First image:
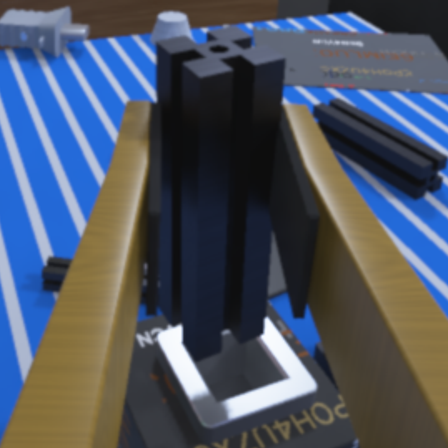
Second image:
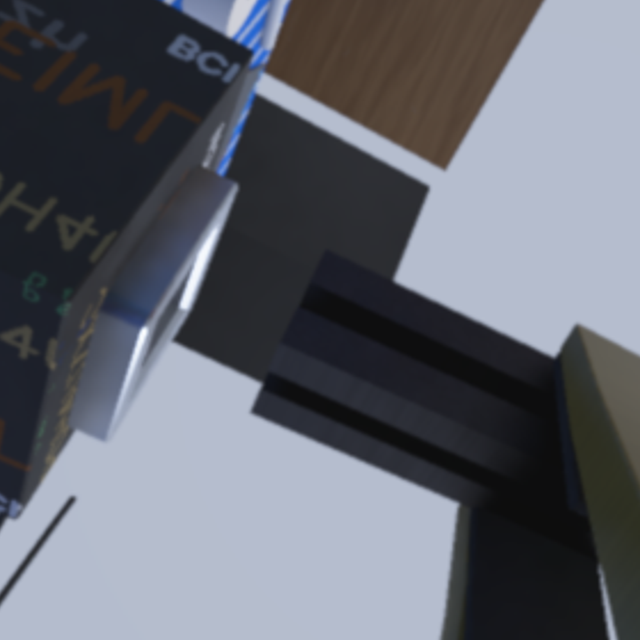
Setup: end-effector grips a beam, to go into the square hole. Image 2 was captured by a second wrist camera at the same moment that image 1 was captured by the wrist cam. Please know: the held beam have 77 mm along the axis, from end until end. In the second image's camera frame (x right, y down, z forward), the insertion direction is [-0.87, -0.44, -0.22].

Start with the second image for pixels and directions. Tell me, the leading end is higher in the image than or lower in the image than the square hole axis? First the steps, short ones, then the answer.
Leading end at (287, 331), square hole at (173, 314)
Gap along the axis ≈ 16.8 mm
Pushed straight in, it lands at (185, 282)
Its miss has a component of 33.8 px up in the image
Scale that way ≈ 6.52 px/mm
Offset = 33.8 / 6.52 = 5.2 mm
Answer: higher

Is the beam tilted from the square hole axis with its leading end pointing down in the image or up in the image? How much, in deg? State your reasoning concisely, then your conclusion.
Leading end at (287, 331)
30 mm back along its center line: (461, 410)
If it were straight, that would be at (458, 414)
The difference has a component of 4.5 px up in the image
At about 6.21 px/mm, that's 4.5 / 6.21 = 0.7 mm
Its tail end leans asin(0.7 / 30) = 1° that way, so its leading end points down in the image
Answer: down, 1°

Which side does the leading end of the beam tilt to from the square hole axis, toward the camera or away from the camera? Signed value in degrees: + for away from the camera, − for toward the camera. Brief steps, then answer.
Leading end at (287, 331)
30 mm back along its center line: (461, 410)
If it were straight, that would be at (458, 414)
The difference has a component of 1.2 px toward the camera
At about 1.22 px/mm, that's 1.2 / 1.22 = 1.0 mm
Its tail end leans asin(1.0 / 30) = 2° that way, so its leading end points away from the camera
Answer: +2

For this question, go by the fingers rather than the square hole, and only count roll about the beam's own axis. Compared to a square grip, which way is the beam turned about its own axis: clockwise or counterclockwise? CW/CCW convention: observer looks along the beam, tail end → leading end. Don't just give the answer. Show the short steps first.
Across its leading end, its midline runs from (263, 379) to (309, 287)
Square in the fingers, that would run from (272, 358) to (300, 307)
So it's rolled about 26° counterclockwise
Answer: counterclockwise

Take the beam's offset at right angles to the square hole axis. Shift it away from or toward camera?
Away

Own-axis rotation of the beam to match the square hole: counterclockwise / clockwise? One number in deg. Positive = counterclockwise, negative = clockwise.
-3

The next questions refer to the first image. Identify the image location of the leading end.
(210, 321)

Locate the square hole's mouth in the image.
(234, 359)

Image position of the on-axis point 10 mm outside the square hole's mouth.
(236, 332)

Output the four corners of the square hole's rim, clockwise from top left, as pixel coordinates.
(184, 343), (248, 324), (285, 376), (217, 400)

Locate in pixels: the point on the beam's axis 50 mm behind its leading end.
(215, 158)

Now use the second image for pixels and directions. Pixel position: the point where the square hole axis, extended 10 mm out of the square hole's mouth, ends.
(233, 342)

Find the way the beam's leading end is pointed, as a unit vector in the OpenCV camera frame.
[-0.89, -0.42, -0.19]

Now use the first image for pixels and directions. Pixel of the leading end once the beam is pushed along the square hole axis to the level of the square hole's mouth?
(207, 368)

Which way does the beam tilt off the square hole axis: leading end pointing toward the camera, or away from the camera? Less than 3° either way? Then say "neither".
neither
